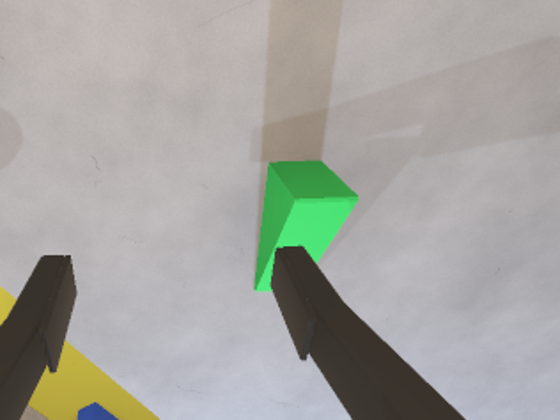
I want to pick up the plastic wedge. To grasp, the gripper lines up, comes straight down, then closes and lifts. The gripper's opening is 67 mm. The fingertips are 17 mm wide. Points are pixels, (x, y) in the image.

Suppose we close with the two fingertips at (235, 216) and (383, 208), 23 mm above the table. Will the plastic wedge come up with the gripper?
Yes.
